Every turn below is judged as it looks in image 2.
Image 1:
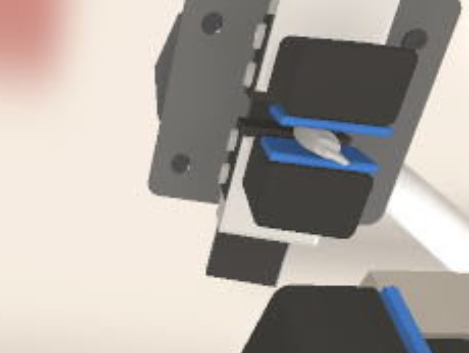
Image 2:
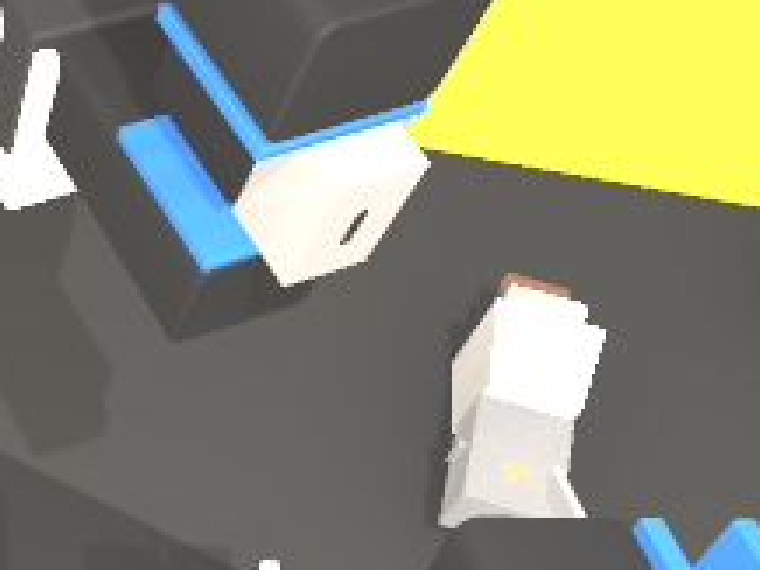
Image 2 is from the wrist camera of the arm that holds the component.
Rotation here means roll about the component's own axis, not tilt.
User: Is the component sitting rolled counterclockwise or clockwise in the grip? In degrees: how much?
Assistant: Counterclockwise, 19 degrees
